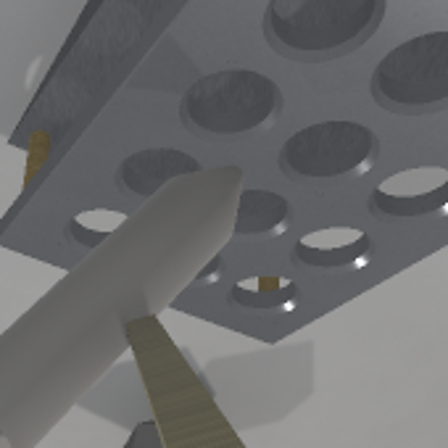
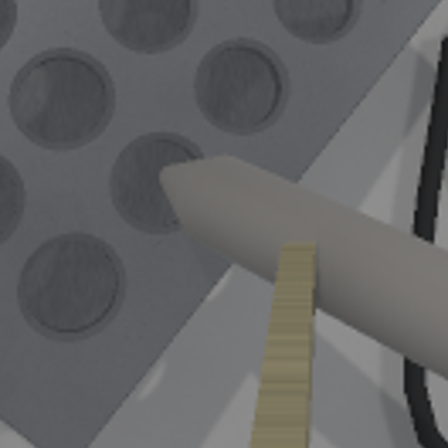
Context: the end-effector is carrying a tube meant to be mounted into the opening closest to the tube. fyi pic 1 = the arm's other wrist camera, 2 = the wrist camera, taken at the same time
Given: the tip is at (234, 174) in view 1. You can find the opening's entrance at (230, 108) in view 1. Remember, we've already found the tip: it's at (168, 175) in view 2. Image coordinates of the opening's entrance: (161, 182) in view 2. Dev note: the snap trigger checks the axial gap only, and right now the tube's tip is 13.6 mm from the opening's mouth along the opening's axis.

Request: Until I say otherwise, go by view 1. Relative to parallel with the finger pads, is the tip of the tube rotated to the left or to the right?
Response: right

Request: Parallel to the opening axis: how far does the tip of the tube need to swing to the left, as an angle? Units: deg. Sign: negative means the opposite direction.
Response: 29

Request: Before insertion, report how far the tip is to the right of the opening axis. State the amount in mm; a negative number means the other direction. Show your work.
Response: Tip at (234, 174), opening at (230, 108)
Gap along the axis ≈ 13.6 mm
Pushed straight in, it lands at (234, 112)
Its miss has a component of 4.7 px to the right
Scale that way ≈ 6.02 px/mm
Offset = 4.7 / 6.02 = 0.8 mm
Answer: 0.8

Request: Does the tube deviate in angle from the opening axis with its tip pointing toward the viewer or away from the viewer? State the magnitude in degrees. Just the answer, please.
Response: away, 19°
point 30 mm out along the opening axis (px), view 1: (228, 254)
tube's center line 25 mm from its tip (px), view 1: (151, 256)
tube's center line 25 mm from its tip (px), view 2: (271, 226)
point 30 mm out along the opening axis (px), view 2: (189, 179)
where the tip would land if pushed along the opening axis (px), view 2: (157, 177)

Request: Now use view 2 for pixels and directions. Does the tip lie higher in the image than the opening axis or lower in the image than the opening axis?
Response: higher

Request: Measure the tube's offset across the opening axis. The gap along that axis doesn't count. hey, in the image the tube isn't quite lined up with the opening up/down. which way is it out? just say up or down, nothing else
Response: up

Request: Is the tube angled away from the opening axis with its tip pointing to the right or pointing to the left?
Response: left

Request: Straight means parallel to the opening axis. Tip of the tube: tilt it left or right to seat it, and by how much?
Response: Right by 28°

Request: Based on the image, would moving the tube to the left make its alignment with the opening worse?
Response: Yes
